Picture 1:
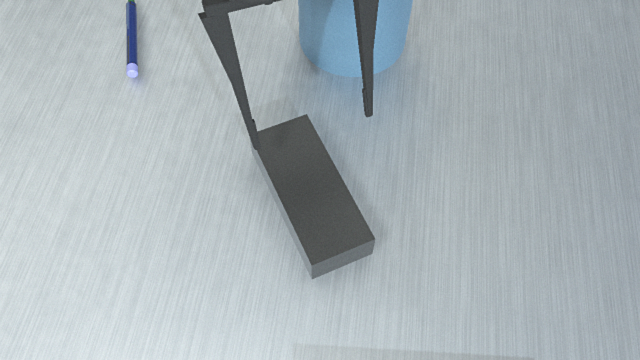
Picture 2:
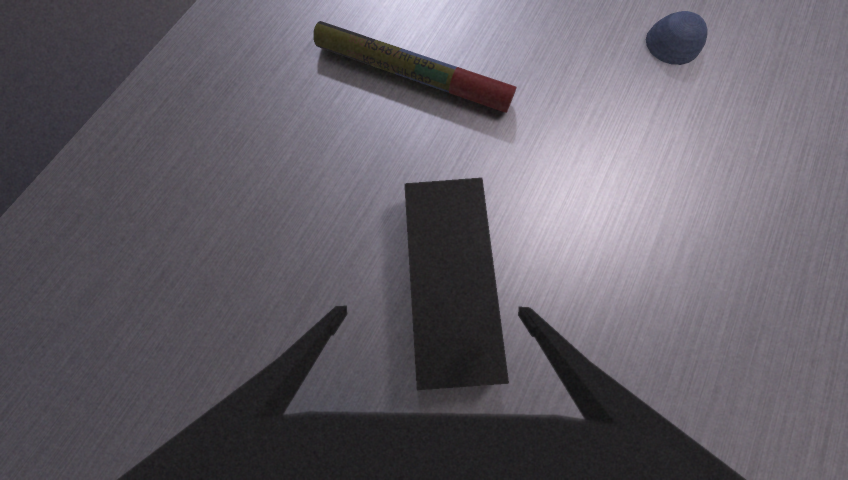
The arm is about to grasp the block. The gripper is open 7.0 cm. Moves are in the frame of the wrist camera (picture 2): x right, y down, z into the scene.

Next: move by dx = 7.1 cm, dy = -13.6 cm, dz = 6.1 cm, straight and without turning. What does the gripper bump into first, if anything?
Nothing

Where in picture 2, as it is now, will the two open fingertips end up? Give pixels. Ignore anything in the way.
[489, 61] and [608, 59]

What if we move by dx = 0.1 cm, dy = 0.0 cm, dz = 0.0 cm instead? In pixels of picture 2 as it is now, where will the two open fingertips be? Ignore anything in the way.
[349, 309] and [520, 310]

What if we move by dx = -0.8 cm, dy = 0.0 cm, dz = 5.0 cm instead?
[354, 290] and [478, 291]

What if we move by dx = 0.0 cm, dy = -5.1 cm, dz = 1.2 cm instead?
[353, 191] and [510, 190]
